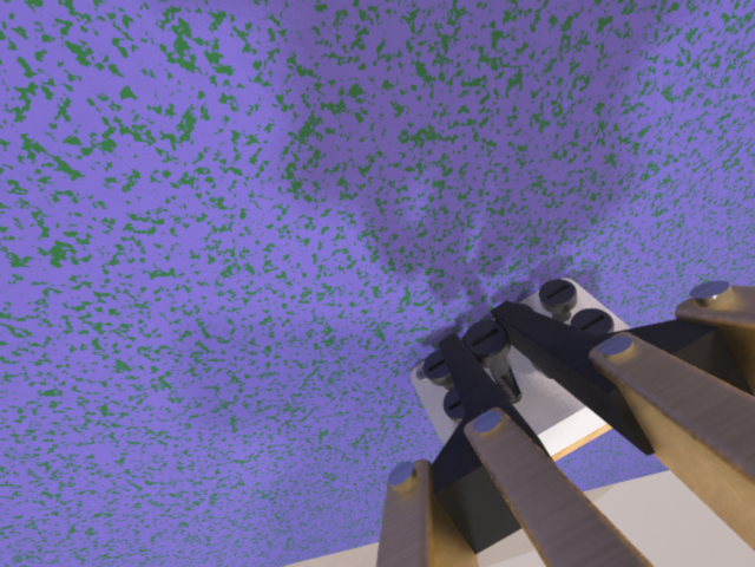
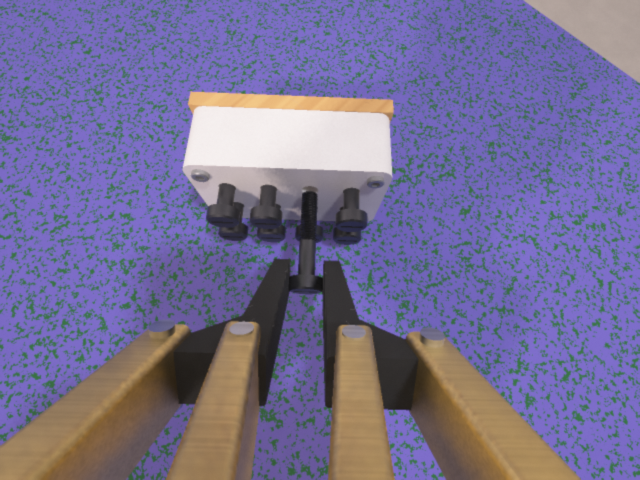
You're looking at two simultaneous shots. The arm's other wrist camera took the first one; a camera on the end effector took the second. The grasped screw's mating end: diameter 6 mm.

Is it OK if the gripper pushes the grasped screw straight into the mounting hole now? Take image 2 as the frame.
Yes. It's lined up and straight, so guide it straight in.
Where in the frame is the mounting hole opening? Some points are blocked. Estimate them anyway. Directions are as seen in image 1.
[512, 394]
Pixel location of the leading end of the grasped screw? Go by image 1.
[511, 392]
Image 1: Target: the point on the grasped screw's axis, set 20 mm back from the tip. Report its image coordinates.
[497, 364]
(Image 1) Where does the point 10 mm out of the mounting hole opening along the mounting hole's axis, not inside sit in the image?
[505, 381]
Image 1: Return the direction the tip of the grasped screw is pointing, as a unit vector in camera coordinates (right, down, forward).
[0.43, 0.60, 0.67]
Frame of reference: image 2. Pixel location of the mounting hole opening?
[310, 190]
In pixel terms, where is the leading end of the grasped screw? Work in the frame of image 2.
[309, 194]
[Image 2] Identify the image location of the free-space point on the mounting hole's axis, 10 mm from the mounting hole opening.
[309, 215]
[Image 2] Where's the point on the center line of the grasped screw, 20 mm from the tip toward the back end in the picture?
[307, 246]
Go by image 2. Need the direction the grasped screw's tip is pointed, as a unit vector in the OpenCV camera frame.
[0.03, -0.94, 0.33]
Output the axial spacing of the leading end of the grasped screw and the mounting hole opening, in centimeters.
0.17
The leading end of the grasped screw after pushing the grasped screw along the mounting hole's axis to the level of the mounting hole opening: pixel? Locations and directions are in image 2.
[310, 190]
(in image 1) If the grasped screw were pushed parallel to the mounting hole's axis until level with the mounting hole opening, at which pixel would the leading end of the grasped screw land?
[512, 394]
